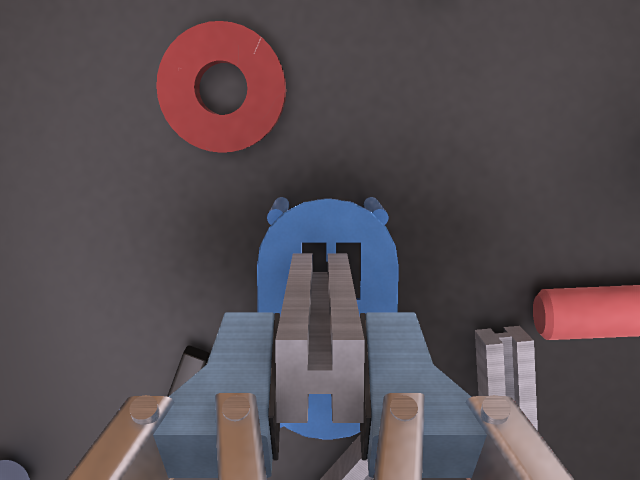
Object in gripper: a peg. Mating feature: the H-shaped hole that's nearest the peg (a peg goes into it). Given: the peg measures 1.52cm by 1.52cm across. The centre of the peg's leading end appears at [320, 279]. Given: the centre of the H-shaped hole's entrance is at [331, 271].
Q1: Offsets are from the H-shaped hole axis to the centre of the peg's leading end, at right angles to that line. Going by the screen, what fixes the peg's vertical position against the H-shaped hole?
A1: Bring it higher
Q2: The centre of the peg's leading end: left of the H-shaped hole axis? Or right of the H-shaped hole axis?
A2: Left
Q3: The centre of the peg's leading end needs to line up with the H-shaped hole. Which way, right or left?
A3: Right
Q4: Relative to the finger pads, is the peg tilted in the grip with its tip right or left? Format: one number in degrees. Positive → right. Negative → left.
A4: 0
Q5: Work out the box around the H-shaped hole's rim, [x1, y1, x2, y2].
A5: [301, 242, 361, 299]
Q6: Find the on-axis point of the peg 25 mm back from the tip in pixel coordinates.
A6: [320, 304]
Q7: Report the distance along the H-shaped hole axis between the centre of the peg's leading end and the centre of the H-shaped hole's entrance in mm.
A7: Hard to tell from nearly end-on: probably 0 to 8 mm. A look from the side would settle it.
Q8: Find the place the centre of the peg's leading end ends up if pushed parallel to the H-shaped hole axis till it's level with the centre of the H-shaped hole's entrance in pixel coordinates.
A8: [319, 278]
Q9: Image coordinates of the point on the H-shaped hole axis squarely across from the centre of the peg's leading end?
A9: [331, 272]
